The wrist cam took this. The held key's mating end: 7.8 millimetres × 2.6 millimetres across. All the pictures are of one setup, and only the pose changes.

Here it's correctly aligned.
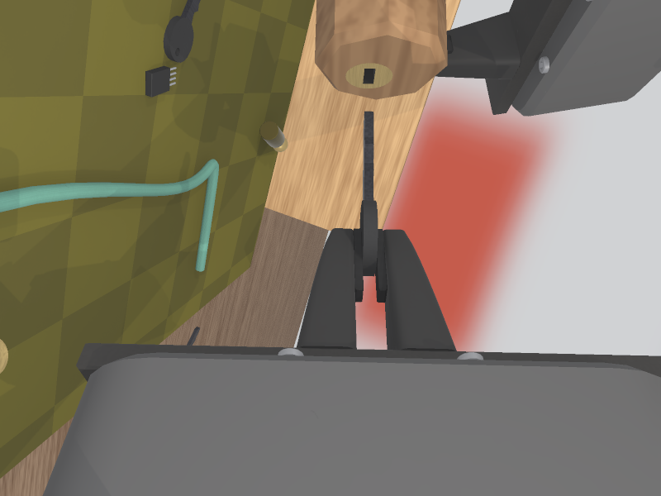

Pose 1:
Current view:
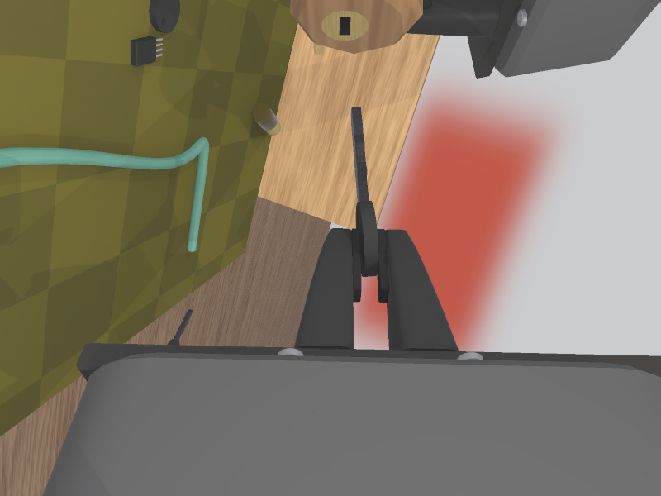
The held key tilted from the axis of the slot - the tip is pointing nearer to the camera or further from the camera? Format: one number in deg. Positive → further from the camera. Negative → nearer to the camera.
-5
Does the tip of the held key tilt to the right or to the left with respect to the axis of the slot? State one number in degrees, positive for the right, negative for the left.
-5
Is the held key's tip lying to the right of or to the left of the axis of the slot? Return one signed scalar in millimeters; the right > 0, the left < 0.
4
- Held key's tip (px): (355, 108)

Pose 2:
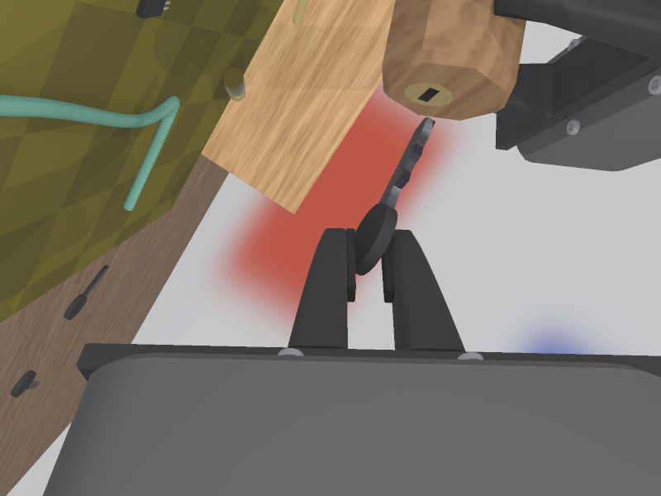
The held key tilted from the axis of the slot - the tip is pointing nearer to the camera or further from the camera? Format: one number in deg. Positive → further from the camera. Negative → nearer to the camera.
-3
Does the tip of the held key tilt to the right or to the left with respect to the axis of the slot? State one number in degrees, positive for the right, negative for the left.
15
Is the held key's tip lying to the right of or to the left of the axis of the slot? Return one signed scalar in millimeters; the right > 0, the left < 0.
2
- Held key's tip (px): (430, 119)

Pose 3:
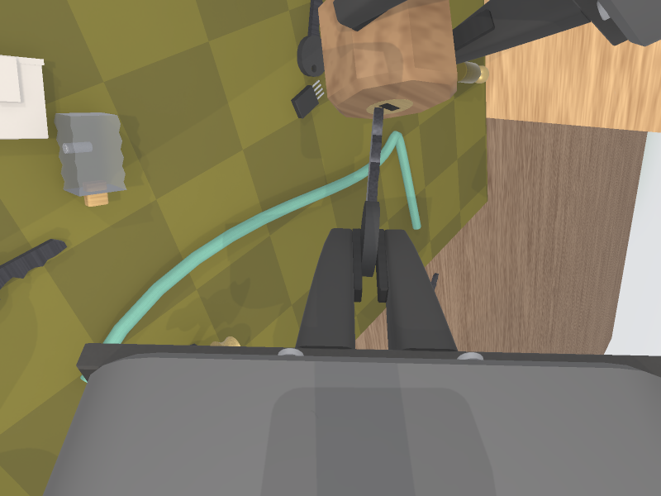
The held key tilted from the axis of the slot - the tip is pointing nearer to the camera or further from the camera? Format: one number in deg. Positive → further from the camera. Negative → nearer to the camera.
6
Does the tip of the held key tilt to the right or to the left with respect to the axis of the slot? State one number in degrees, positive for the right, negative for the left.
10
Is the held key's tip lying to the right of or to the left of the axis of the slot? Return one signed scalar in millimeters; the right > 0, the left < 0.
-3
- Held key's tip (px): (378, 109)

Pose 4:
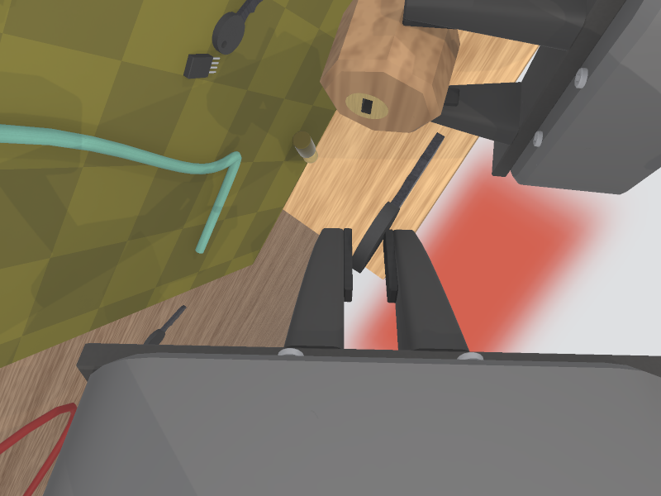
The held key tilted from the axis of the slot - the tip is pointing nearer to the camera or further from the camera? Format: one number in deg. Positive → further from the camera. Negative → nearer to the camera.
3
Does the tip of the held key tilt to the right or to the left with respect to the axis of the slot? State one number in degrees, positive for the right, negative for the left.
16
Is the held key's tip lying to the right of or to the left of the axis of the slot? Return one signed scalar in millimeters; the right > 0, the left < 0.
24
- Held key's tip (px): (440, 136)

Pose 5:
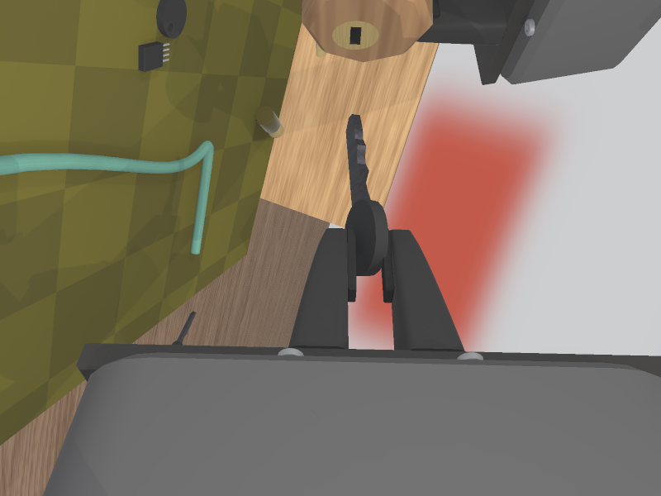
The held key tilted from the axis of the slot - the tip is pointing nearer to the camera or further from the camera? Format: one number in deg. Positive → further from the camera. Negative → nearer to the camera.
3
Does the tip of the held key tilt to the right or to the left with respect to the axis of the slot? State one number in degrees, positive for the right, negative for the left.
-5
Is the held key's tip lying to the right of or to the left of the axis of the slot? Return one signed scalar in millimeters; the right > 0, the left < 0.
0
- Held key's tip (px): (354, 116)

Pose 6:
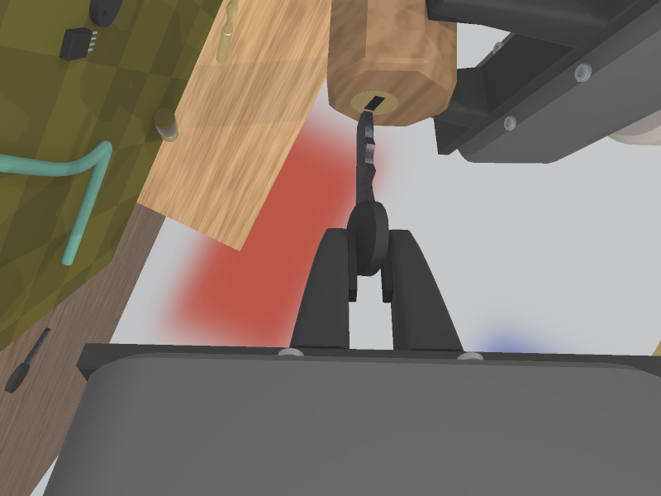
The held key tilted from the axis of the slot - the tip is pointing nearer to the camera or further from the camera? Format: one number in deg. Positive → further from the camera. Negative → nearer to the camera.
-1
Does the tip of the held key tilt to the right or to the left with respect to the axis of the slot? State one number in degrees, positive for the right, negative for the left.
-2
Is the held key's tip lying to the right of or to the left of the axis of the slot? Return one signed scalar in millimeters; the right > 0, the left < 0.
-2
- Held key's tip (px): (366, 113)

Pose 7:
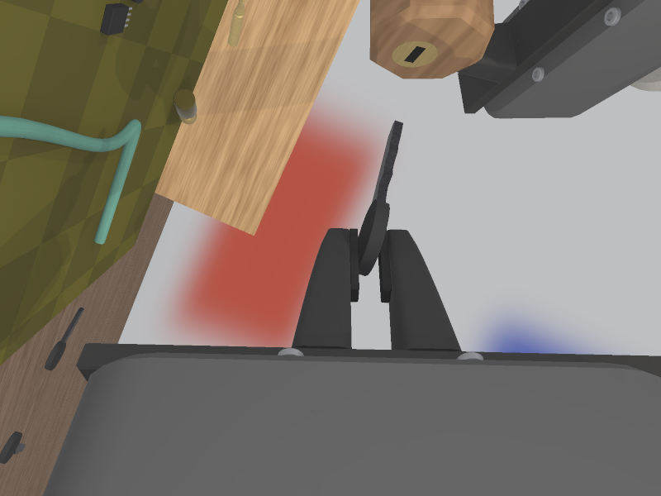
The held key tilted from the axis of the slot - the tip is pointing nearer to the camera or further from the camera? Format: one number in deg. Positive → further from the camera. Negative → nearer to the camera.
9
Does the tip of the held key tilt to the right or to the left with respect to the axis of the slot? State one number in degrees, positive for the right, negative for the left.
12
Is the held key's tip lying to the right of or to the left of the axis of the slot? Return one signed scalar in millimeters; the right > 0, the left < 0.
-5
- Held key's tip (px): (398, 123)
